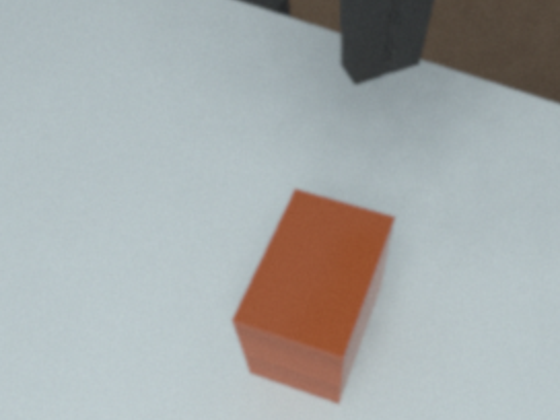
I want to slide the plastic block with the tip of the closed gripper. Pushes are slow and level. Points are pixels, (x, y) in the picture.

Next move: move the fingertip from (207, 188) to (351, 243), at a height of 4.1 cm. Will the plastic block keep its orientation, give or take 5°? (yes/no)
no
